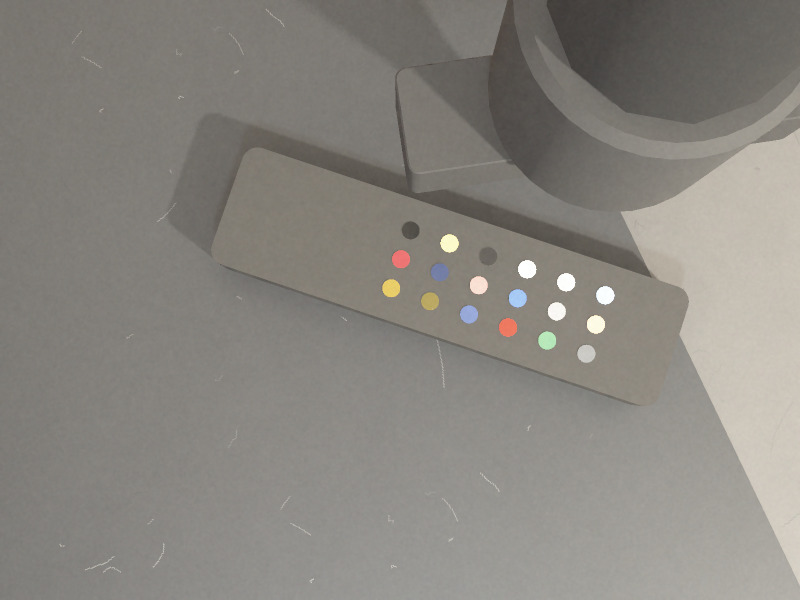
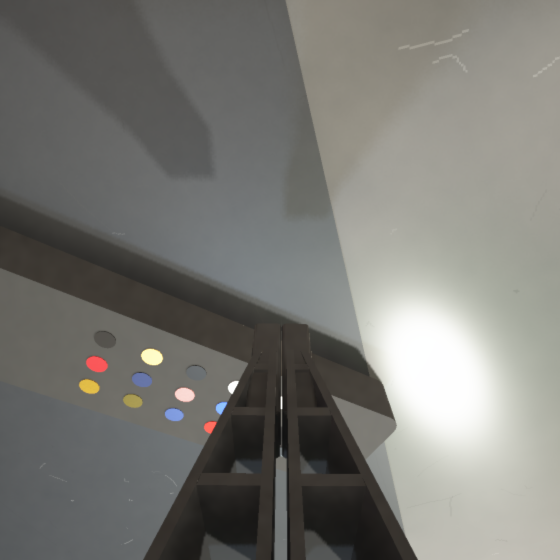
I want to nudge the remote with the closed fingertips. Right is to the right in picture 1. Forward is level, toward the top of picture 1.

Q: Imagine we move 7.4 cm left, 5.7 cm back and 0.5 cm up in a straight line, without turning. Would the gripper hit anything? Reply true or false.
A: false
